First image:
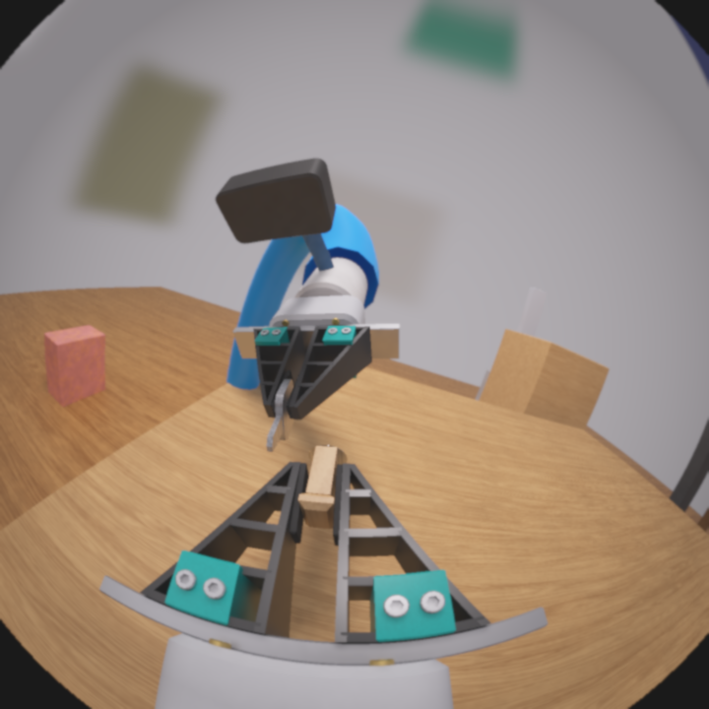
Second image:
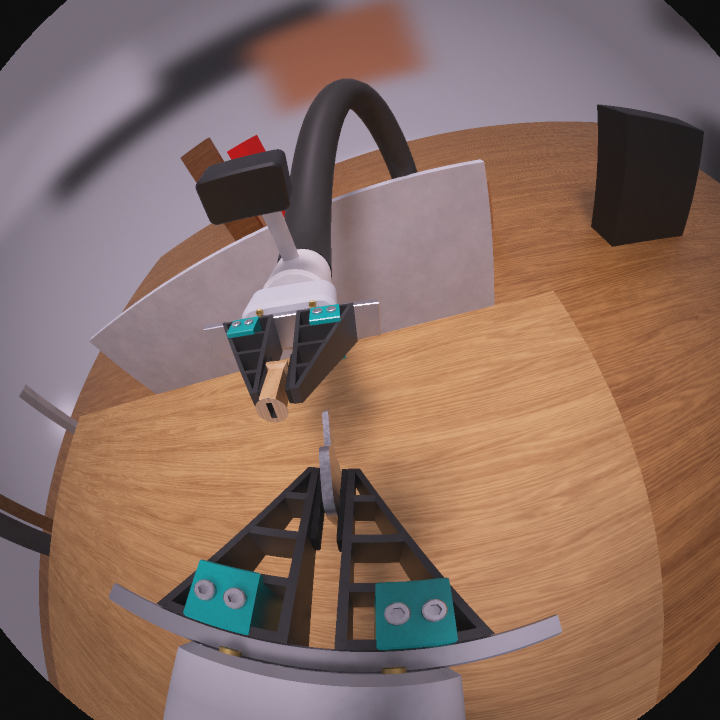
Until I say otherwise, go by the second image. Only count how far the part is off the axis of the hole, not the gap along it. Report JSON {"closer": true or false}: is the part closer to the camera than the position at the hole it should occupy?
{"closer": true}
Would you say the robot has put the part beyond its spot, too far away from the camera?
No
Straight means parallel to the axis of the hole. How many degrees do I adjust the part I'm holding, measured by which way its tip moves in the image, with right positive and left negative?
7°
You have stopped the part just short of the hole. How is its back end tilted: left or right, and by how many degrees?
Right, 7°
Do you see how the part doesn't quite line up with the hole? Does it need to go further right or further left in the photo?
It needs to go further left.
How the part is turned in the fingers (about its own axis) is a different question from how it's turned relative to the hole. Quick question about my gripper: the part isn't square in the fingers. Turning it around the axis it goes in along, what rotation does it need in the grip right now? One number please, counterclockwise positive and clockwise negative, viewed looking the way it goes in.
-5°
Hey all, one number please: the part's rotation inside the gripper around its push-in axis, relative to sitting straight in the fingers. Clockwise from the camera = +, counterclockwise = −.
-5°
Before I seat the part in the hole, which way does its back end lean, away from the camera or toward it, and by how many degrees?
Away from the camera, by 9 degrees.
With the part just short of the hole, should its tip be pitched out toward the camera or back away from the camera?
Back away from the camera
